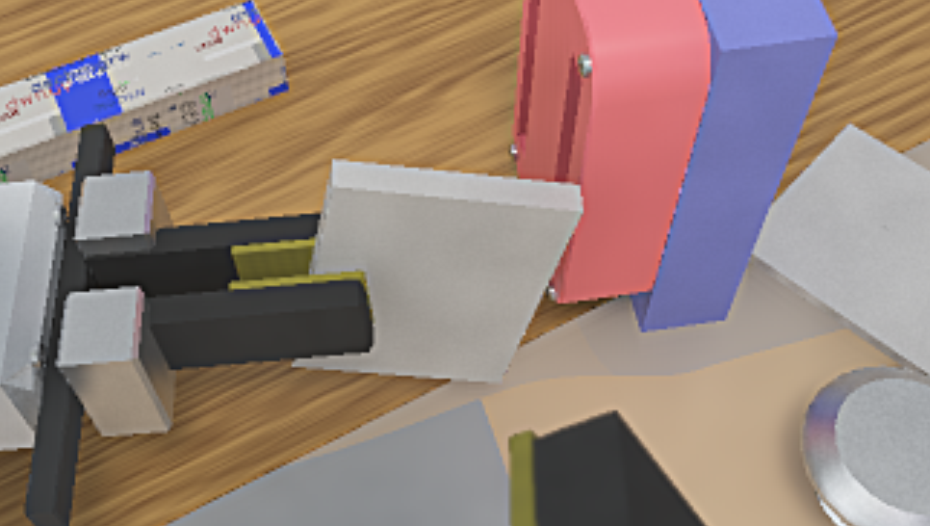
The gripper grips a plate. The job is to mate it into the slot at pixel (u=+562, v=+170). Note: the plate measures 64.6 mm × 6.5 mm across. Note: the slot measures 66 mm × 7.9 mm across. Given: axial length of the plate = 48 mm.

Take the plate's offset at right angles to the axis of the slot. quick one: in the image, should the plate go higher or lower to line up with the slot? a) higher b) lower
a
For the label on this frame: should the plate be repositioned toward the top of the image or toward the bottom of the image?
Top
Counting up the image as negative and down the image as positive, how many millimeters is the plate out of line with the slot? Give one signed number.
+24.7 mm
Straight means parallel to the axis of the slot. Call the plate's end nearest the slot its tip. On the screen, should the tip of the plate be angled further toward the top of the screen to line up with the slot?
Yes
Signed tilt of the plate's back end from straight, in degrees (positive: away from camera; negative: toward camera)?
-5.5°
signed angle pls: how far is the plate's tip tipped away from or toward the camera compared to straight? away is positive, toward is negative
+5.5°
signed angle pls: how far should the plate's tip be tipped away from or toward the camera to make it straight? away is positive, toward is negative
-5.5°
